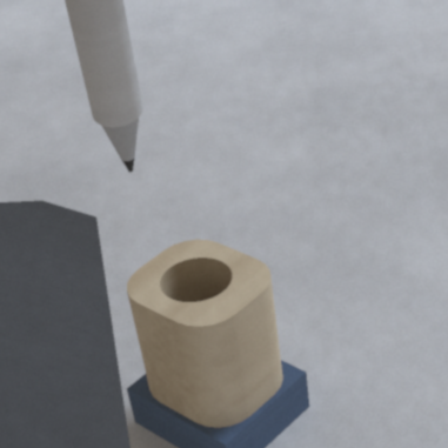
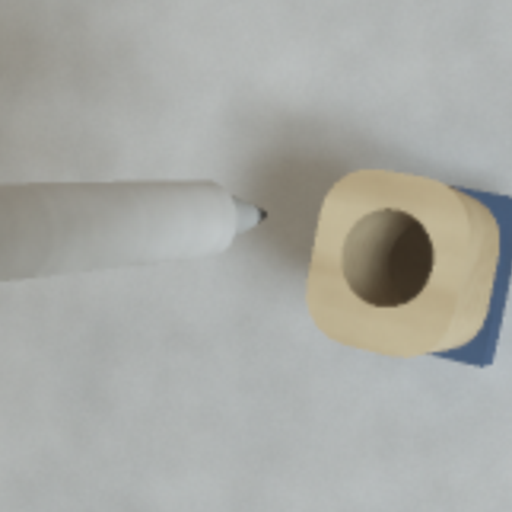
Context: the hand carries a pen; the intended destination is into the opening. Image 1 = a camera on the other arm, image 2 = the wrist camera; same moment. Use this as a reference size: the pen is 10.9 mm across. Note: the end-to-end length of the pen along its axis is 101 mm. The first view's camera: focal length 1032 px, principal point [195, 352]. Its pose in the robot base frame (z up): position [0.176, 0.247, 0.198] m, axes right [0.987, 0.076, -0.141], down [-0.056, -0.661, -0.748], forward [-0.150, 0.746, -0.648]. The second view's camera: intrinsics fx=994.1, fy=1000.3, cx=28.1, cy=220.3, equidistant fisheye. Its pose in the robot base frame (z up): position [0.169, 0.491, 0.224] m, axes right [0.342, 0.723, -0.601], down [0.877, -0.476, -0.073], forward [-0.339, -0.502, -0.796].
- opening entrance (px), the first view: [196, 279]
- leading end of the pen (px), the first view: [130, 170]
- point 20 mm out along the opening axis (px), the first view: [184, 211]
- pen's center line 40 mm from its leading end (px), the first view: [96, 11]
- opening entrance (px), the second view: [386, 258]
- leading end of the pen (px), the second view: [264, 214]
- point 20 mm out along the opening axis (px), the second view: [353, 253]
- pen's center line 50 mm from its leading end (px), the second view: [41, 229]
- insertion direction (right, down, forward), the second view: [0.60, 0.07, 0.80]
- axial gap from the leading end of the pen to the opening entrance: 3.56 cm
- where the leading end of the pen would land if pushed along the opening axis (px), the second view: [339, 229]
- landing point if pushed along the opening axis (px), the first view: [157, 296]
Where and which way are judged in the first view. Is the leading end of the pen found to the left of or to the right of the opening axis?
left
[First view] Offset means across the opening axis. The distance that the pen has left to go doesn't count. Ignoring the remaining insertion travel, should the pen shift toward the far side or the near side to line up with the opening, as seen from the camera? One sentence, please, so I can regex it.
It should shift toward the far side.
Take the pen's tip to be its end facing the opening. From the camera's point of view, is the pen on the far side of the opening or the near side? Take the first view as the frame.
The near side
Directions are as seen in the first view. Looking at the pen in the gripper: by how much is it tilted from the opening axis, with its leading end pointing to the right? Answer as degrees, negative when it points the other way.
0
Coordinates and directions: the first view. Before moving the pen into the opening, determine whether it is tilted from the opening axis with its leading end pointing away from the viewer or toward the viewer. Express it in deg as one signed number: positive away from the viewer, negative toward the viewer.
+10
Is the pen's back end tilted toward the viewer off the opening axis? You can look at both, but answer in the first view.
yes
